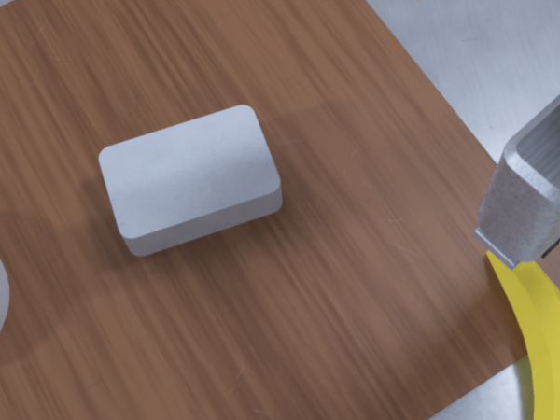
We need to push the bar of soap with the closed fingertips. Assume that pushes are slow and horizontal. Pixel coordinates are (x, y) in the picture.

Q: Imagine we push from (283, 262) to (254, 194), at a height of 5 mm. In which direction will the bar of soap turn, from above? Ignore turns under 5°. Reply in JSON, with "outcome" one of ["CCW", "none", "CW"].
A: {"outcome": "CCW"}
